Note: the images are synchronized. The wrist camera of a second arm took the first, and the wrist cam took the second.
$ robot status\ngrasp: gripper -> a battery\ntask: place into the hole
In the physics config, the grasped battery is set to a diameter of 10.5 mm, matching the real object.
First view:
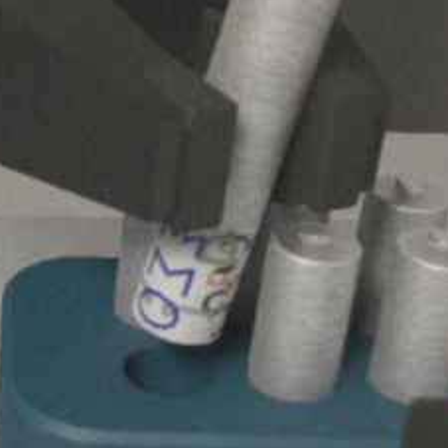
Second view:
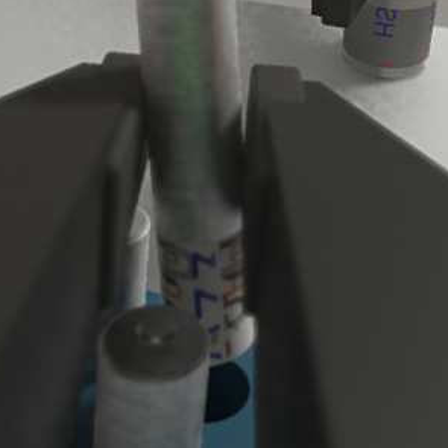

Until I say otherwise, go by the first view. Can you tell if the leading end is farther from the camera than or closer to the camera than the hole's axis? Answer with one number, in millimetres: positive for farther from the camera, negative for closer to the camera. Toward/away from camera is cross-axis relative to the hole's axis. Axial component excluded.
0

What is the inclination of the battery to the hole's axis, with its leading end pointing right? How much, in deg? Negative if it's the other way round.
-10

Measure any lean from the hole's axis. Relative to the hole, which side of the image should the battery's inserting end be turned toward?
Right

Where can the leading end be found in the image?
[174, 320]

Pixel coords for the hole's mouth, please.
[168, 371]

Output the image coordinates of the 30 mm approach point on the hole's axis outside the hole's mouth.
[199, 137]

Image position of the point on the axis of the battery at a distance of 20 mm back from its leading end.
[227, 169]

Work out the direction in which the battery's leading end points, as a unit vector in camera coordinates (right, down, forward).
[-0.25, 0.85, 0.46]

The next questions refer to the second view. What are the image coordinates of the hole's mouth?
[205, 386]

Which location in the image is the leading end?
[210, 338]

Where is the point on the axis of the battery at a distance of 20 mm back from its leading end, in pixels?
[198, 180]

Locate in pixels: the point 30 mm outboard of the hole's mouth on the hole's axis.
[227, 162]

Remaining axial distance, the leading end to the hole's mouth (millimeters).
7 mm

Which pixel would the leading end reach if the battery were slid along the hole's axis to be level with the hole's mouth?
[205, 386]

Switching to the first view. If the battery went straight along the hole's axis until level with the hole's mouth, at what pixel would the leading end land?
[168, 371]

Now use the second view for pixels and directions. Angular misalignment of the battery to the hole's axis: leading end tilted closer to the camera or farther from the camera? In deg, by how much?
5° closer
